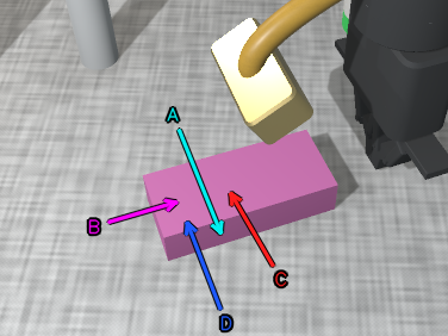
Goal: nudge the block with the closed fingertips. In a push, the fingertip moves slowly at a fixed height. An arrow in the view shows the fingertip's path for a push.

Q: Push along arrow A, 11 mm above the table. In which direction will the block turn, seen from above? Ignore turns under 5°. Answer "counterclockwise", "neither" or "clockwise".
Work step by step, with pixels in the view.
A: The push goes from [179, 130] to [220, 232].
In the view, it goes mostly down.
The center of mass is at [240, 192].
The push's line passes left of the center of mass.
Pushing down, left of the center of mass, turns it counterclockwise.
Answer: counterclockwise
